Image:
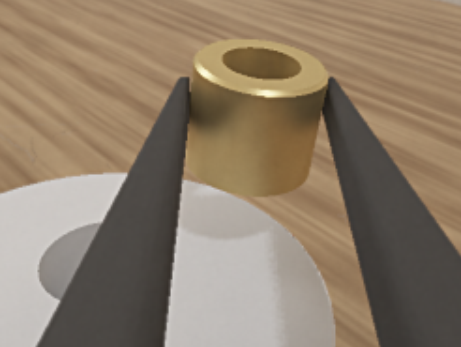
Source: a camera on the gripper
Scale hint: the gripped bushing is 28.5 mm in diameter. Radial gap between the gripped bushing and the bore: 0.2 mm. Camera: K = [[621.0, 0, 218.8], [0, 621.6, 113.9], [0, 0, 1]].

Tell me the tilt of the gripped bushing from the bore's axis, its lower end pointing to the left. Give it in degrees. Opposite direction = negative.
6.1

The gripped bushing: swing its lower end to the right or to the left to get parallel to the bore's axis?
Right

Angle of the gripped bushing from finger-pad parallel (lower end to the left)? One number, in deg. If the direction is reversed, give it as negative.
6.3

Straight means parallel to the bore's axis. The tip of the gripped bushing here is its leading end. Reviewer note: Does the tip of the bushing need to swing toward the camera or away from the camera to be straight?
The tip needs to swing 1.6° toward the camera.

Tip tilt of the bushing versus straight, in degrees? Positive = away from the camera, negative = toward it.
+1.6°

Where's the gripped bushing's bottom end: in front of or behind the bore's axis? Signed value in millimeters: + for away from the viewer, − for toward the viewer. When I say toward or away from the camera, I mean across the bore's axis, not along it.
9

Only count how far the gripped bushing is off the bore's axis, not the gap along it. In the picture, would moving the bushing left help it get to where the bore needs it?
Yes
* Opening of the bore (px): [104, 260]
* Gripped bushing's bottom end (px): [247, 159]
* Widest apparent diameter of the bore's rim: 133 px
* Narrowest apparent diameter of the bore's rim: 84 px
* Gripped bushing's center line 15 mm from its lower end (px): [255, 101]
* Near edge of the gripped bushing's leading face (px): [255, 196]
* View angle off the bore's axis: 50.9°
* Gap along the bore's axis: 19 mm
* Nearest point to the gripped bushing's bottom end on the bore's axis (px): [97, 190]
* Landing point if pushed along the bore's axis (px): [246, 226]
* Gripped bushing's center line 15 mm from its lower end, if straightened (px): [248, 100]
